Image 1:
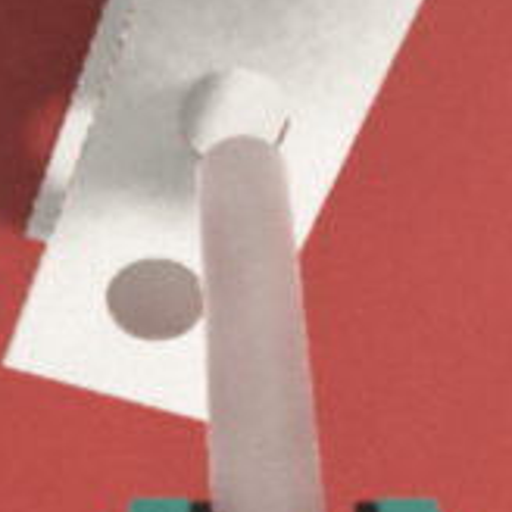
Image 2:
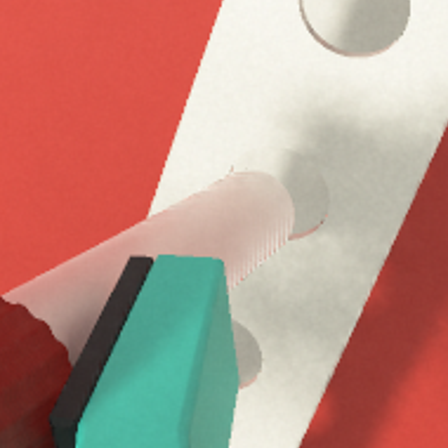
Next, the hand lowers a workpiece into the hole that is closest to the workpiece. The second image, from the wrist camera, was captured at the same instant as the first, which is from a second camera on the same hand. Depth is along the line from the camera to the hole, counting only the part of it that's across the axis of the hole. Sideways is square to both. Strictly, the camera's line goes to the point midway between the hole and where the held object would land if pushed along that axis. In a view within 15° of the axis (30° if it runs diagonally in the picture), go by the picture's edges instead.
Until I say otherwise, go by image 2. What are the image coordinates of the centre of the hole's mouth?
(277, 194)
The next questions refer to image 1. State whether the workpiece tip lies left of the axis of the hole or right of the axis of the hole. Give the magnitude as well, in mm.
0 mm
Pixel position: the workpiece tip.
(242, 165)
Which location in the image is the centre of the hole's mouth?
(233, 119)
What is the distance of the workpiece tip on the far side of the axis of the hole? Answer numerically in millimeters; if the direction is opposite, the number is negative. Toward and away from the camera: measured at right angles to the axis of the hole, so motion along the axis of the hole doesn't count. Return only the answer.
2
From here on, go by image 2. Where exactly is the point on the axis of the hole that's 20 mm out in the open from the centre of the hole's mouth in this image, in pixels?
(232, 272)
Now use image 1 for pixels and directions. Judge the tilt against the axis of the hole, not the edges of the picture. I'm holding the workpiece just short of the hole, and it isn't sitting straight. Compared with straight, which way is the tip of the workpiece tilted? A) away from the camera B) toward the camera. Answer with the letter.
B
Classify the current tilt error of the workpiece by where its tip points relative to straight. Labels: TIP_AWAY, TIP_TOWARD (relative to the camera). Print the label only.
TIP_TOWARD
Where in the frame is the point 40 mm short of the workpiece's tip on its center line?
(263, 452)
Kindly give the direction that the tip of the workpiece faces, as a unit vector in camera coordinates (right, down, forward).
[-0.07, -0.78, 0.62]
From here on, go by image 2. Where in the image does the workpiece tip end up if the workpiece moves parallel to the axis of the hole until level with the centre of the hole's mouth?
(272, 181)
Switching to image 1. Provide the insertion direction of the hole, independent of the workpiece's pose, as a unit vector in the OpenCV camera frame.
[-0.08, -0.58, 0.81]
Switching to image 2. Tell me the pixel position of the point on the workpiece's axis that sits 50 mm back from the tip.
(82, 327)
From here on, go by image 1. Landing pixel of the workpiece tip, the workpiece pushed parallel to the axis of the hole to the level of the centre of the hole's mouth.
(238, 133)
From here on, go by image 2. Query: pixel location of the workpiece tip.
(254, 211)
